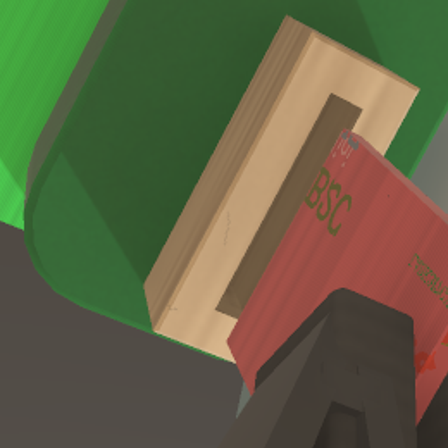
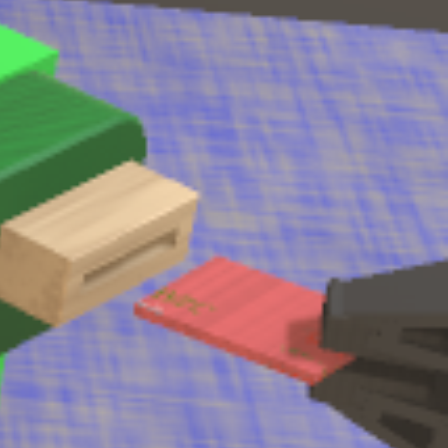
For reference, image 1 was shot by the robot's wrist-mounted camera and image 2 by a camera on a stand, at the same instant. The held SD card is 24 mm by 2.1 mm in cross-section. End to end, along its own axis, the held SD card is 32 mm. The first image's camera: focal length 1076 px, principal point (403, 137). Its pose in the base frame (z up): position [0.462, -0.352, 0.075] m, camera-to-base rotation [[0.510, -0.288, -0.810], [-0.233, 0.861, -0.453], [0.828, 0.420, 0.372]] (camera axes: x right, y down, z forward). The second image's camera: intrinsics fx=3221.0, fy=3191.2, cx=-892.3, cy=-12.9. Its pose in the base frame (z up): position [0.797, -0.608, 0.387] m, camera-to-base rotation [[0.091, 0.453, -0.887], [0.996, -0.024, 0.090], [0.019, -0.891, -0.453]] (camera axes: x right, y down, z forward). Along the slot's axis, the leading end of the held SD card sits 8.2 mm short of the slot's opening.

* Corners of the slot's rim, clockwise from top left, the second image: (84, 275), (179, 225), (175, 246), (80, 295)
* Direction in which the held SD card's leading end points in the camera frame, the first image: [-0.36, -0.30, 0.88]
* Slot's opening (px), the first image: (288, 209)
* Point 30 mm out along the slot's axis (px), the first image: (365, 321)
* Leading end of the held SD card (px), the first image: (292, 238)
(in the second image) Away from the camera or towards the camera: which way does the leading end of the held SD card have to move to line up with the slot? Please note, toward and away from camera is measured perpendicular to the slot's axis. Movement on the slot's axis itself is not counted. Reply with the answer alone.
Towards
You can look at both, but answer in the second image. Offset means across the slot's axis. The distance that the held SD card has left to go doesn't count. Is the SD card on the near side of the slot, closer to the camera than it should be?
No
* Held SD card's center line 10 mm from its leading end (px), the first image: (323, 281)
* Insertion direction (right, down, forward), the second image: [-0.62, -0.36, 0.69]
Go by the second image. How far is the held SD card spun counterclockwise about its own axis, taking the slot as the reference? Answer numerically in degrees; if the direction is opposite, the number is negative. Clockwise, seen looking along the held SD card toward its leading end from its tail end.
0.0
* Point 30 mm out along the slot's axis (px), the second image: (289, 339)
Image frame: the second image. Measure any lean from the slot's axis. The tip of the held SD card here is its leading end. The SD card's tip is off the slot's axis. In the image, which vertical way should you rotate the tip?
Up
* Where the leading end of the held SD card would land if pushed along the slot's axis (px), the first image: (276, 213)
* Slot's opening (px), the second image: (130, 260)
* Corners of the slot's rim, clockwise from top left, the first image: (330, 92), (363, 109), (248, 323), (214, 310)
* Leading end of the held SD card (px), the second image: (174, 284)
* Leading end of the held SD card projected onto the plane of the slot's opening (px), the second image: (132, 263)
